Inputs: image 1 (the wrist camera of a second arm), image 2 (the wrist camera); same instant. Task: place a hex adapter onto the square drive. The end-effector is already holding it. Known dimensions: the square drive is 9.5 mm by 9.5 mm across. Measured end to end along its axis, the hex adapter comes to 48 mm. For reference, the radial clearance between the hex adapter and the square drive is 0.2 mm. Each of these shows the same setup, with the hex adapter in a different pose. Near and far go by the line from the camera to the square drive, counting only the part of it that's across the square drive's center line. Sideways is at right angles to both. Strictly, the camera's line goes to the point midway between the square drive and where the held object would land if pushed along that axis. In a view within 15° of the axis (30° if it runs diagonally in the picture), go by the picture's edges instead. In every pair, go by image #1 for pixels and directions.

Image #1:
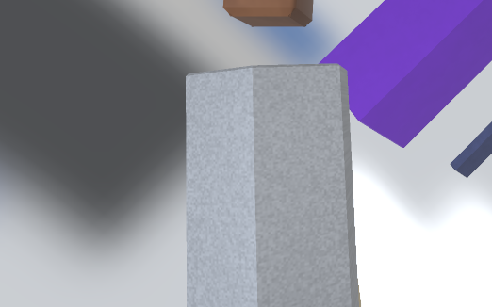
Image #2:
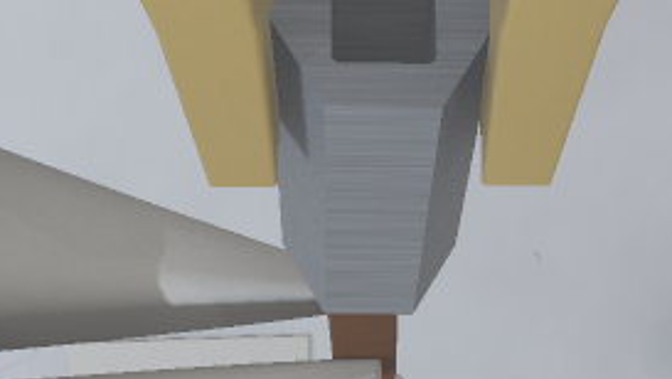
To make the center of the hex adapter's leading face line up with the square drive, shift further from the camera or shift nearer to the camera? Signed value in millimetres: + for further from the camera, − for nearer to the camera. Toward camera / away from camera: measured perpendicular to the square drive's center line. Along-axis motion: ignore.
-1

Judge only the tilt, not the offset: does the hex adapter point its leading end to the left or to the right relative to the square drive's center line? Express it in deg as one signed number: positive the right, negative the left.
-5

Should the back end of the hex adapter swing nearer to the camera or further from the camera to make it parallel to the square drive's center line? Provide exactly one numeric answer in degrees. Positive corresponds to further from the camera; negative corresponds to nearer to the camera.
-1

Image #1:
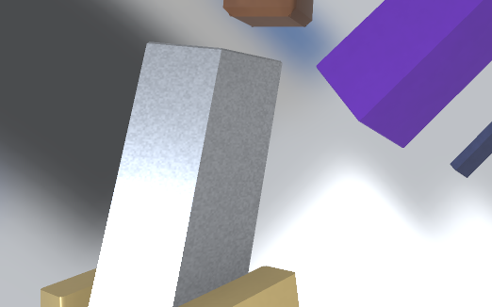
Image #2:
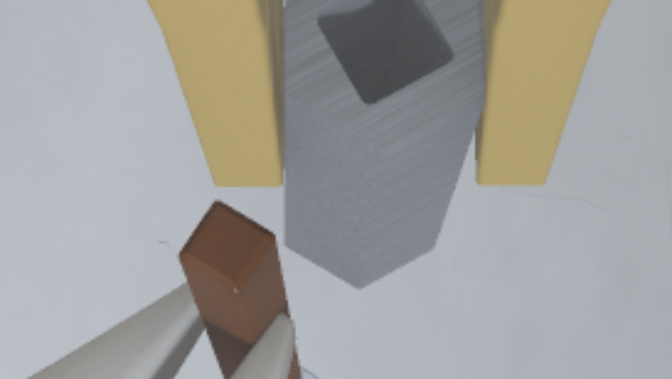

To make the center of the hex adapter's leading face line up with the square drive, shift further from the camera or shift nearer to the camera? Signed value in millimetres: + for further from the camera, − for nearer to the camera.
-16

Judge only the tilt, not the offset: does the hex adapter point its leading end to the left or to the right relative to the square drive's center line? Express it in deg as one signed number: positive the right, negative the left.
6

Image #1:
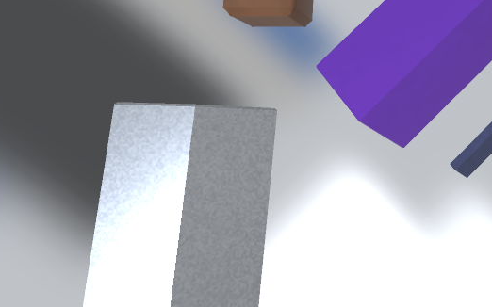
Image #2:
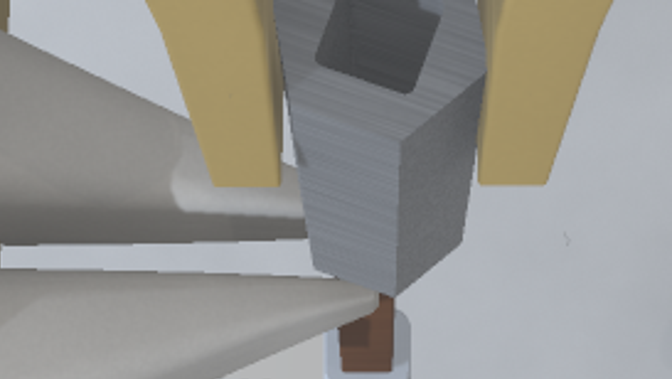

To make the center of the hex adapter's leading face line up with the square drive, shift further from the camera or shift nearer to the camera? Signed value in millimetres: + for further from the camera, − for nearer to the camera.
-6

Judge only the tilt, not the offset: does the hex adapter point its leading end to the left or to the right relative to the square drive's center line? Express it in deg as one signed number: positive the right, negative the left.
2
